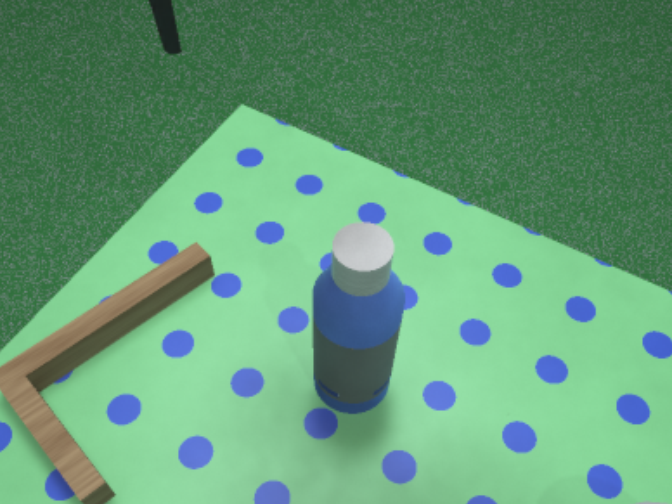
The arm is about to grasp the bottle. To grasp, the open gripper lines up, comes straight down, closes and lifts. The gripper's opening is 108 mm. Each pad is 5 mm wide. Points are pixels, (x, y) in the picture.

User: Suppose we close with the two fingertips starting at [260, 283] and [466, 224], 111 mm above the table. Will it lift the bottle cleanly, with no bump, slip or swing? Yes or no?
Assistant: No
